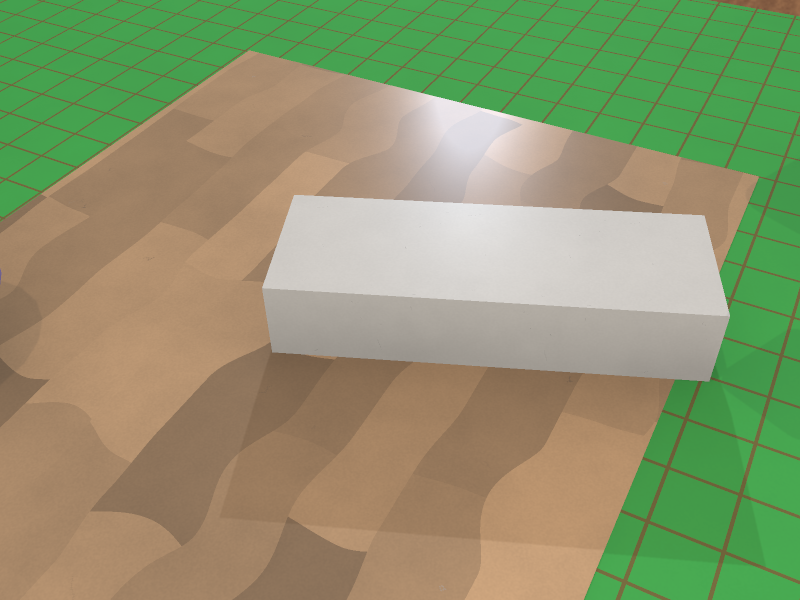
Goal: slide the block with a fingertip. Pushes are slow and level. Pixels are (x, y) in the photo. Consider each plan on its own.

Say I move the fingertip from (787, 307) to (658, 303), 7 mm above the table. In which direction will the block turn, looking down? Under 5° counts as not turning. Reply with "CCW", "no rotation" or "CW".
no rotation

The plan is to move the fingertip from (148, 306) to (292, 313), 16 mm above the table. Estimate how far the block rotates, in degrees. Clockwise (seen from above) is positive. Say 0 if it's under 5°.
0

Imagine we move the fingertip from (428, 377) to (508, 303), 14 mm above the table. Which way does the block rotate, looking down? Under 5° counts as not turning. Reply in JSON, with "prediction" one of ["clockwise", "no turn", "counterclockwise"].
{"prediction": "counterclockwise"}

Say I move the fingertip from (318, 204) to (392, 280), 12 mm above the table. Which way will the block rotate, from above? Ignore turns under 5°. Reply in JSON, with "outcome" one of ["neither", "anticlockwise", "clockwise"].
{"outcome": "anticlockwise"}

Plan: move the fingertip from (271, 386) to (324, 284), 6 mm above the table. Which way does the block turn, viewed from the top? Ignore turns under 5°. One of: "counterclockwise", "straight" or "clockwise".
clockwise

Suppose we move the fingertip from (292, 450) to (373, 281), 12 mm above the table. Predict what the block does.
It slides, and turns clockwise by about 20° (seen from above).

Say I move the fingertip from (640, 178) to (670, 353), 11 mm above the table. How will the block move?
It slides, and turns clockwise by about 35° (seen from above).

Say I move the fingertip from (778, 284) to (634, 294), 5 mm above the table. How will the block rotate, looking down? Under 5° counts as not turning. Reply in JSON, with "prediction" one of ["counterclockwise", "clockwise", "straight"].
{"prediction": "straight"}

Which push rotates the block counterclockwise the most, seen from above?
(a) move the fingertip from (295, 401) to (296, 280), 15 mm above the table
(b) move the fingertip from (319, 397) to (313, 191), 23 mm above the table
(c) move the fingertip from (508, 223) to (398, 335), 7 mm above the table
(c)
